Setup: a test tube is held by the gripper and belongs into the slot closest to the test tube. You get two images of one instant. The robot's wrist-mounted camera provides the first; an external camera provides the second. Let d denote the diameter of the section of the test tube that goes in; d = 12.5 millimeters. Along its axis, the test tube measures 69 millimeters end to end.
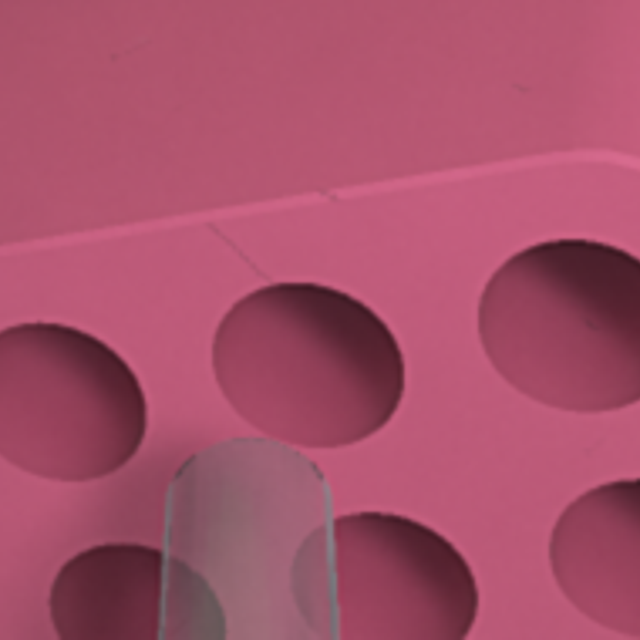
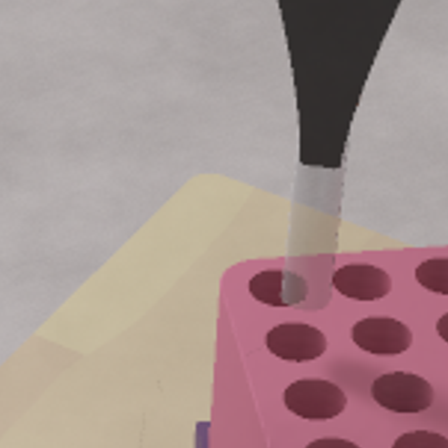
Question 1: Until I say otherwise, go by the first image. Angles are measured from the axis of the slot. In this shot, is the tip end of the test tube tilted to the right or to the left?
It's tilted to the left.
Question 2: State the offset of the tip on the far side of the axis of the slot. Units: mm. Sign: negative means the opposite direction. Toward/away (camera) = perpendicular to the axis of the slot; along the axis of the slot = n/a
2
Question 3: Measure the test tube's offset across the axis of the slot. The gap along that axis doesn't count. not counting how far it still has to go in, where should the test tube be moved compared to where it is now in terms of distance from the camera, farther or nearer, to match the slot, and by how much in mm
nearer, 2 mm
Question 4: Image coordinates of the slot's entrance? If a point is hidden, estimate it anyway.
x=307, y=366
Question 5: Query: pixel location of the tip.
x=249, y=498
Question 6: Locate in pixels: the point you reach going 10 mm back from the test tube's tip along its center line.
x=249, y=590
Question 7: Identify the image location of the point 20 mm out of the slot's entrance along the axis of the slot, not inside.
x=259, y=526
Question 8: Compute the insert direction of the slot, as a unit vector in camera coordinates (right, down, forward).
[0.20, -0.36, 0.91]
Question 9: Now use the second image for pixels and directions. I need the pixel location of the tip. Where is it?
x=305, y=300
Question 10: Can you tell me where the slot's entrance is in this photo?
x=296, y=341
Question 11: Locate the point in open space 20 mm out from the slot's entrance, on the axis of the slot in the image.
x=301, y=281
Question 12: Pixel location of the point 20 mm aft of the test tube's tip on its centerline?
x=313, y=230
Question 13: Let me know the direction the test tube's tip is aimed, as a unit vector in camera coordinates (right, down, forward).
[-0.05, 0.91, 0.42]
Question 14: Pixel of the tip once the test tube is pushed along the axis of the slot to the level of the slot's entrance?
x=300, y=346
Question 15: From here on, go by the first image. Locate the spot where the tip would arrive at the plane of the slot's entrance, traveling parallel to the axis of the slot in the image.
x=286, y=378
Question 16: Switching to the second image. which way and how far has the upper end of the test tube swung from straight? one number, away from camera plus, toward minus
+11°
